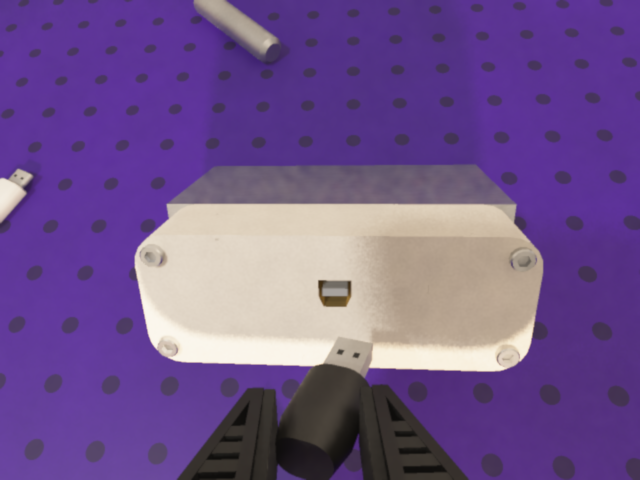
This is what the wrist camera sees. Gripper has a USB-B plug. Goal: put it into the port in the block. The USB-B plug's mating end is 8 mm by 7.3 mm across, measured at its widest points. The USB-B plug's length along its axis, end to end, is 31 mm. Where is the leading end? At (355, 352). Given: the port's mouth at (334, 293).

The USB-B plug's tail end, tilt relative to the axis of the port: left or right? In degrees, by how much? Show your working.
Leading end at (355, 352)
30 mm back along its center line: (305, 453)
If it were straight, that would be at (353, 463)
The difference has a component of 48.5 px left
At about 5.99 px/mm, that's 48.5 / 5.99 = 8.1 mm
Its tail end leans asin(8.1 / 30) = 16° that way, so its leading end points right
=> Left, 16 deg
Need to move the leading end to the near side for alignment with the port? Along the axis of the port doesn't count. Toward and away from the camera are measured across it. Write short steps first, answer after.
Leading end at (355, 352), port at (334, 293)
Gap along the axis ≈ 17.6 mm
Pushed straight in, it lands at (356, 312)
Its miss has a component of 16.7 px to the far side
Scale that way ≈ 3.36 px/mm
Offset = 16.7 / 3.36 = 5.0 mm
=> Yes
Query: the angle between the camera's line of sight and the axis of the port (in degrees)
29 deg
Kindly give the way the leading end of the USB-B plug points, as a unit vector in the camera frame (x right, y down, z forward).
[0.35, -0.35, 0.87]
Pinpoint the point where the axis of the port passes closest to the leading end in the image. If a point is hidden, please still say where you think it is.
(330, 332)
